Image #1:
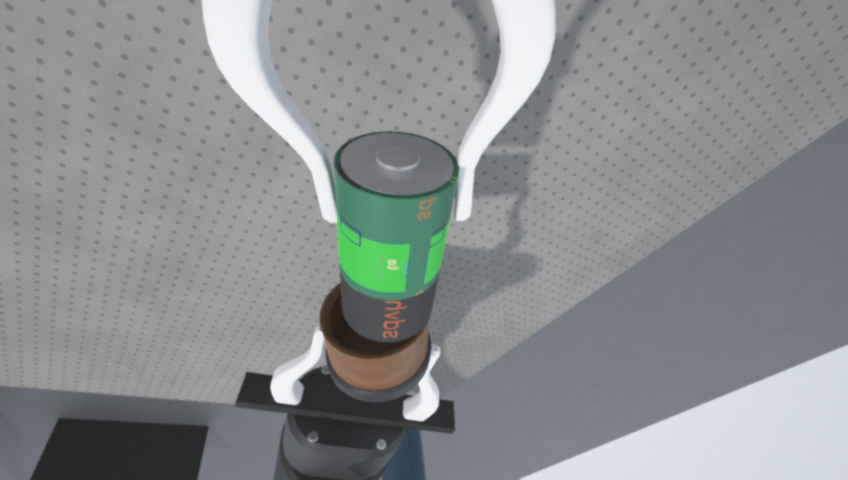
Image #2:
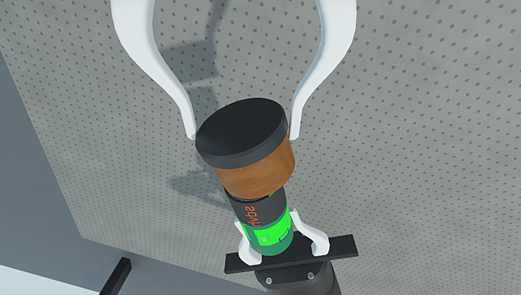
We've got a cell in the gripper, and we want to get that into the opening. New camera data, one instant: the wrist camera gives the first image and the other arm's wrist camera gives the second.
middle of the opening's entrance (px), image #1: (374, 310)
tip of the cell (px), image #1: (387, 303)
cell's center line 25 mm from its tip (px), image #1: (391, 256)
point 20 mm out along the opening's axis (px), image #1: (370, 274)
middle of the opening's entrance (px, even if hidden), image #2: (257, 167)
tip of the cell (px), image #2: (251, 178)
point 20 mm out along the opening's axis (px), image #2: (267, 189)
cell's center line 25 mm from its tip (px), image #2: (260, 204)
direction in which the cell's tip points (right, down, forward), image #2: [-0.20, -0.73, -0.65]
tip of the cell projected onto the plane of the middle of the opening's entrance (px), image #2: (248, 171)
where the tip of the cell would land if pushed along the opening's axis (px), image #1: (388, 314)
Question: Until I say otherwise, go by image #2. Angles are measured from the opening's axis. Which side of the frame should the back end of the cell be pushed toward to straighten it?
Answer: Right
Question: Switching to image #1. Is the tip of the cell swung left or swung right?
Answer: It's swung left.
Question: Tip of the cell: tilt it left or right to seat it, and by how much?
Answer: Right by 5°
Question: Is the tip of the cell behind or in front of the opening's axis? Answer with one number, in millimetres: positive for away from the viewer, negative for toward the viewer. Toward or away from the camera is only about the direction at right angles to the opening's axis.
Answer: -2.6
